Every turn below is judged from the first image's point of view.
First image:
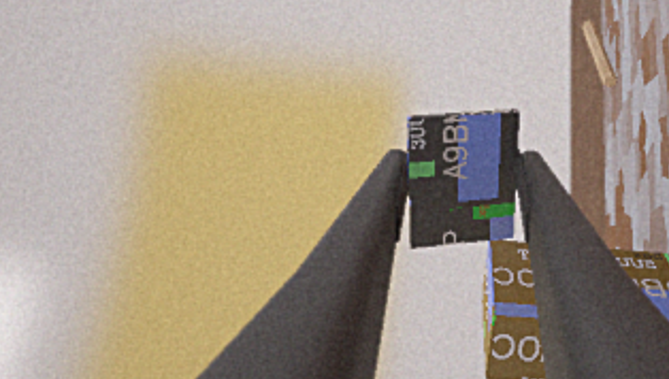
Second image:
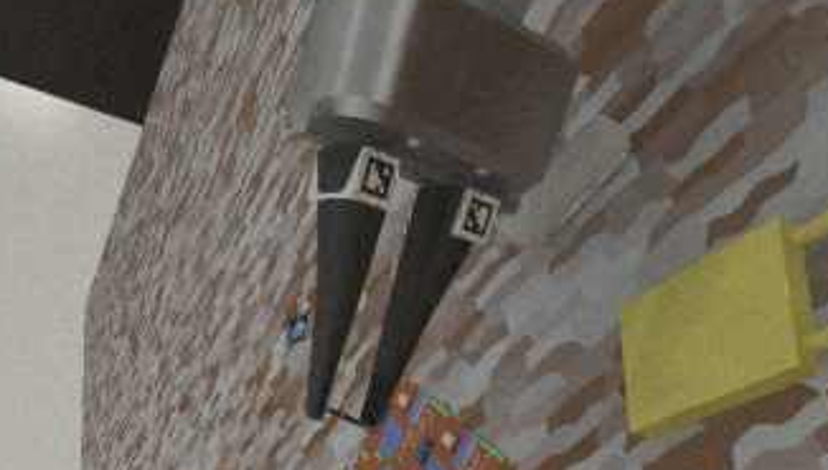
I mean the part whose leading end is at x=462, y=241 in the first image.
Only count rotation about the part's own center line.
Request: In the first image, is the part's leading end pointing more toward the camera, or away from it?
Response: away
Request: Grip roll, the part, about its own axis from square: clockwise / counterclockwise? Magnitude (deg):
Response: counterclockwise, 11 deg
